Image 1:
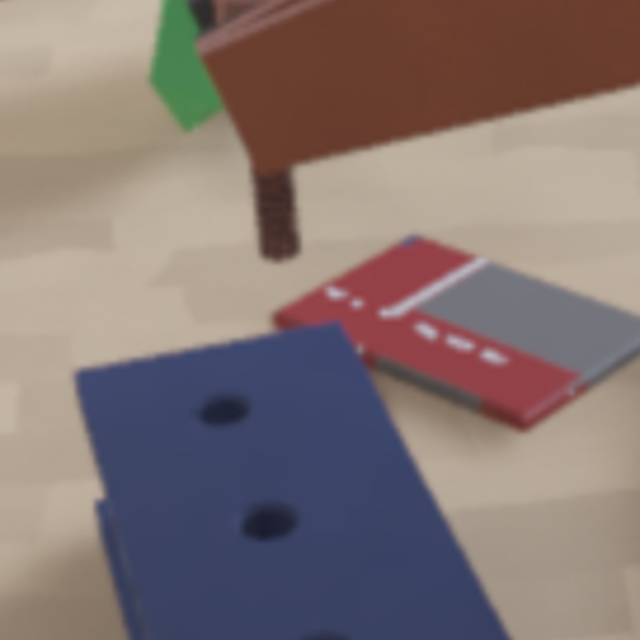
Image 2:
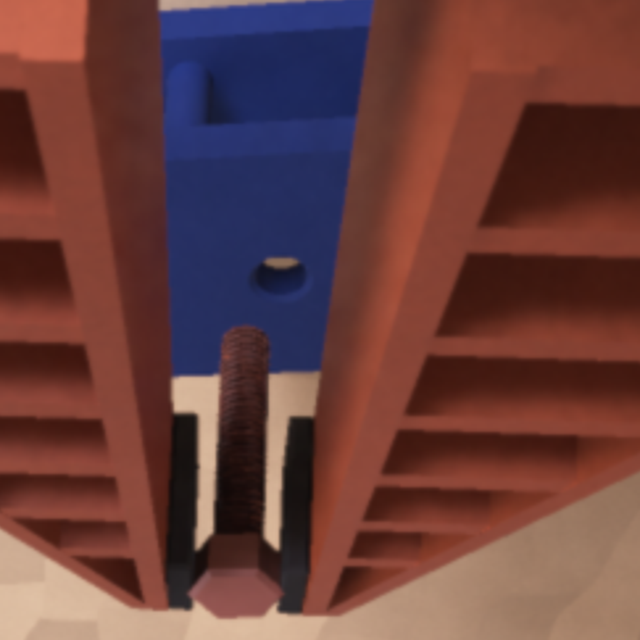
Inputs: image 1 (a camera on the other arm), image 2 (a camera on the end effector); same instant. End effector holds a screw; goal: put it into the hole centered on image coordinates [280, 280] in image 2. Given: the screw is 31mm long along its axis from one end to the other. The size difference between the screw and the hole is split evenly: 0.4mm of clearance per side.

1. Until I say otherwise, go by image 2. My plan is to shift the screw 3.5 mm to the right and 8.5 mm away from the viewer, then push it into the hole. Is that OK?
Yes. It's already straight, so go ahead.

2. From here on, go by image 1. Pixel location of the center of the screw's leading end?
x=280, y=253

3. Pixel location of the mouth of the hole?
x=222, y=408

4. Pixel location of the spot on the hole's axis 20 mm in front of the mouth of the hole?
x=204, y=252

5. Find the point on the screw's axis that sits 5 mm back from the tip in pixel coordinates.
x=276, y=212

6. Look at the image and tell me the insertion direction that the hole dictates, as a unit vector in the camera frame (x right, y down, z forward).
[0.07, 0.85, 0.52]

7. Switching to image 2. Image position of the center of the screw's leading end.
x=245, y=341

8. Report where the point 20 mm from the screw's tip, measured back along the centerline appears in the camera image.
x=239, y=500

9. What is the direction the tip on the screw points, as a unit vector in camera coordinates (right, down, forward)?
[0.06, -0.86, 0.50]

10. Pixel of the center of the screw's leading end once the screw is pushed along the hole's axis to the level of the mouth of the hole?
x=250, y=221

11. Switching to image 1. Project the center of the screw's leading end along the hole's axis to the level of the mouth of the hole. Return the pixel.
x=292, y=382

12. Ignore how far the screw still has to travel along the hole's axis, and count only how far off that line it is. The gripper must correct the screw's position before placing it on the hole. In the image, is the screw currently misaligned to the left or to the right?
To the right

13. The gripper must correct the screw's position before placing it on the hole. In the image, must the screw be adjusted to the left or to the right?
To the left
